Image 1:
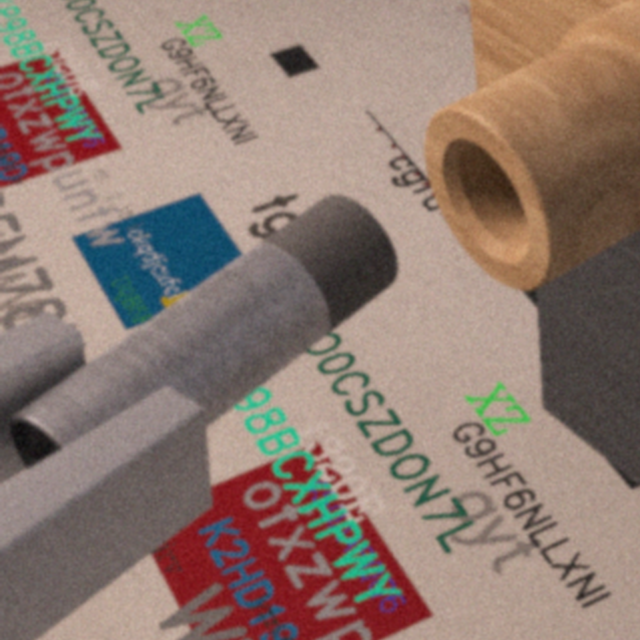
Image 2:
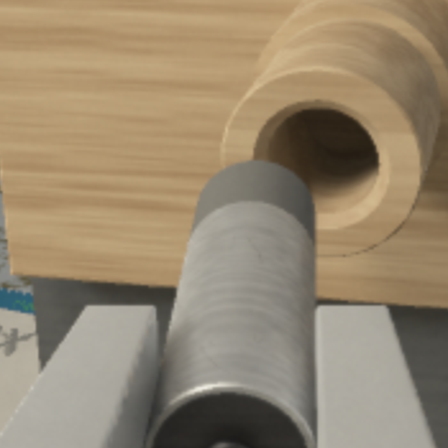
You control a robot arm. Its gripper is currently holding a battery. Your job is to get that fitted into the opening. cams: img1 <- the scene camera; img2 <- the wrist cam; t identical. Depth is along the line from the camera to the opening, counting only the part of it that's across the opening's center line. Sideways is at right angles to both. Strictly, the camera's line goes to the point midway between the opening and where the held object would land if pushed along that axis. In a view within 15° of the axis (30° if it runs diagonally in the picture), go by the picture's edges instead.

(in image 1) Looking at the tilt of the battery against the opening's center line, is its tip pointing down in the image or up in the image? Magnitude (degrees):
7 deg up

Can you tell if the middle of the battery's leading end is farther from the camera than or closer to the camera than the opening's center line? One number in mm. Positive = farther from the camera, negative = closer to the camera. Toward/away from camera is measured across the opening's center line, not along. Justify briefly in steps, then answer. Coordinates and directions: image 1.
Image 1: tip at (359, 240), opening at (485, 201)
Image 2: tip at (256, 214), opening at (320, 165)
Let g be the gap along the axis, d the offset away from image 1's camera, and s the offset downward in image 1
s ≈ -3.3 mm
In image 1 it looks 16.7 mm out along the axis: 0.89 g + 0.46 d = 16.7
In image 2 it looks 8.7 mm out along the axis: 0.4 g + 0.85 d + 0.34 s = 8.7
Solving: g = 16.9 mm, d = 3.6 mm
Answer: 3.6

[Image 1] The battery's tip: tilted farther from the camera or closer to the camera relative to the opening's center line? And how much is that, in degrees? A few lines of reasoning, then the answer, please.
If it were straight, the battery would be seen about 67° from end-on
It's seen about 59° from end-on
Its back end leans 67 - 59 = 8° closer to the camera, so its tip points farther from the camera
Answer: 8 deg farther
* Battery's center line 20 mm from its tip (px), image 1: (246, 323)
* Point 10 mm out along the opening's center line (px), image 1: (425, 234)
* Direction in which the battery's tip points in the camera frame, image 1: [0.60, -0.53, 0.60]
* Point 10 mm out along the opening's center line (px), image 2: (306, 194)
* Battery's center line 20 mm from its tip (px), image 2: (247, 291)
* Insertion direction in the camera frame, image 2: [0.18, -0.33, 0.92]
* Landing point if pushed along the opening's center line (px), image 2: (285, 163)
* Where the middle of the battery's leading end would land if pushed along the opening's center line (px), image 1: (462, 185)
